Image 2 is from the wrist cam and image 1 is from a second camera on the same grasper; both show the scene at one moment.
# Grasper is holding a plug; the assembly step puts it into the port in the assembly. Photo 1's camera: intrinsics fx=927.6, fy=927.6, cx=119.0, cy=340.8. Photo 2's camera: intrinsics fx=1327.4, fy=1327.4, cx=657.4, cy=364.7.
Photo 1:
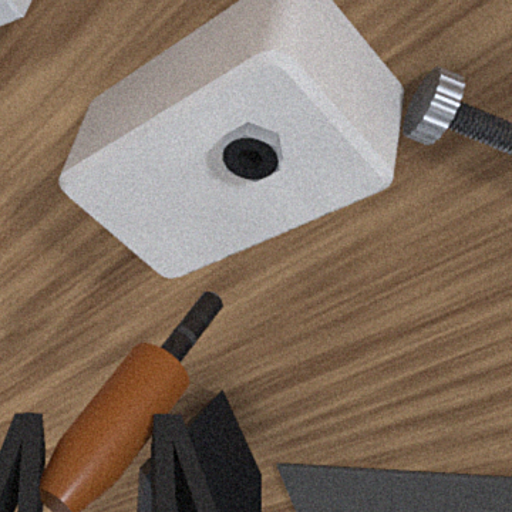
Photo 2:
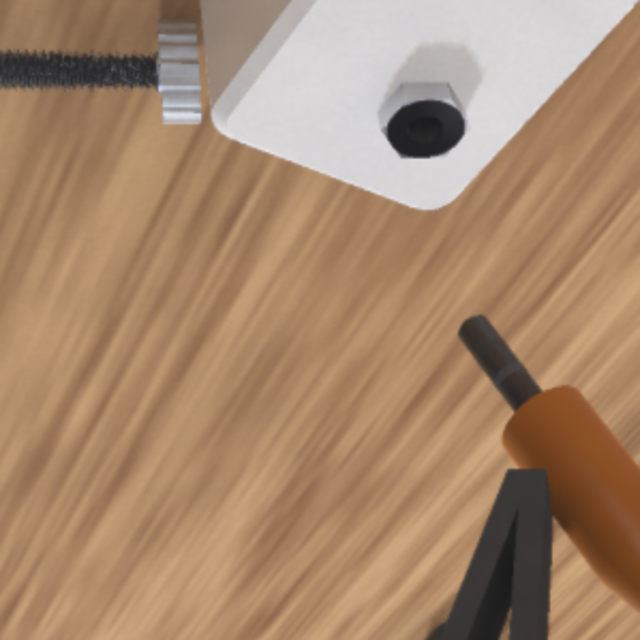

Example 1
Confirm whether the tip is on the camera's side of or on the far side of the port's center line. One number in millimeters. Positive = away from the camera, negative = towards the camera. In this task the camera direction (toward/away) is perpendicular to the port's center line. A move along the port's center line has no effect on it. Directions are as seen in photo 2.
0.0
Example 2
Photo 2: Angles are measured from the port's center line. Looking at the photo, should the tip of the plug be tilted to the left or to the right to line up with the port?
To the right.
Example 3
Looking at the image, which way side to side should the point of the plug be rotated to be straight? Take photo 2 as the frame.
Right
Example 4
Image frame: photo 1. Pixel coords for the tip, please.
(214, 298)
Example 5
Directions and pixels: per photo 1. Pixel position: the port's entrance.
(250, 159)
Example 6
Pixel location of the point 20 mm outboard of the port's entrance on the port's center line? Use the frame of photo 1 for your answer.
(225, 253)
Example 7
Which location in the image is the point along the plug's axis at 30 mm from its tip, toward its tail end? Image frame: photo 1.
(92, 455)
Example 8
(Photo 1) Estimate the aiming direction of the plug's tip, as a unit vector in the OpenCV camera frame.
[0.56, -0.69, 0.46]
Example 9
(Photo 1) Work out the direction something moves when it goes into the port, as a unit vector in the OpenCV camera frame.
[0.26, -0.80, 0.54]
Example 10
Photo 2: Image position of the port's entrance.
(426, 129)
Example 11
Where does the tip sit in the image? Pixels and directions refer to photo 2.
(470, 324)
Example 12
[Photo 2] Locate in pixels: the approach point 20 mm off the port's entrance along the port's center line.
(456, 262)
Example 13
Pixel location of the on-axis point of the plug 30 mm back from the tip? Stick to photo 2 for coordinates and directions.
(634, 542)
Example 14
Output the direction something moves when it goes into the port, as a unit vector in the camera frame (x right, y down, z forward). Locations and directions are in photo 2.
[-0.25, -0.79, 0.55]
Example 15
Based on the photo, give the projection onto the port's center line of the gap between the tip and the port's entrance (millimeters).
28.5 mm
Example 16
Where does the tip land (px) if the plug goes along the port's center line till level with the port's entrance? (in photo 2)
(426, 129)
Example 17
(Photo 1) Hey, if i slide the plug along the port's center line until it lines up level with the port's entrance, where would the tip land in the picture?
(250, 159)
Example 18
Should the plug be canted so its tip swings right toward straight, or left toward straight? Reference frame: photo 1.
Left
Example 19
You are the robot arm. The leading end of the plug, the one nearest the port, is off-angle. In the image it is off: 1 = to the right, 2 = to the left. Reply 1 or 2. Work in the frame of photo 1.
1
